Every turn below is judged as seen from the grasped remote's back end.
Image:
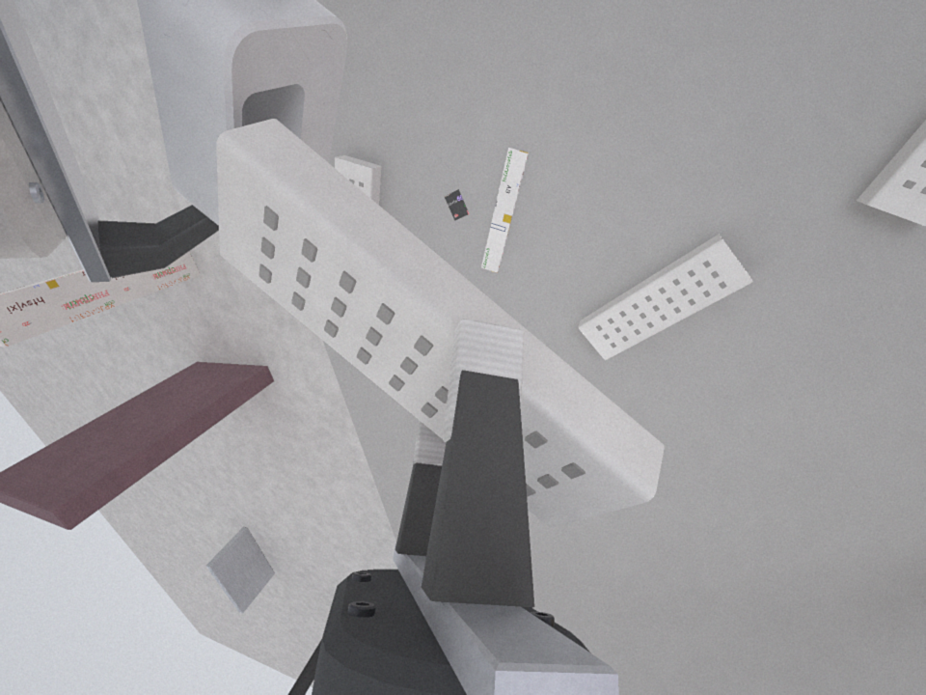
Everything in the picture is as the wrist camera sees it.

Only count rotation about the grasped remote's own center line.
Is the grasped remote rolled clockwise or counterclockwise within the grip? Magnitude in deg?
17 degrees clockwise

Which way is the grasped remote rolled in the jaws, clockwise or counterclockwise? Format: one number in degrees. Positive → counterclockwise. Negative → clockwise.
-17
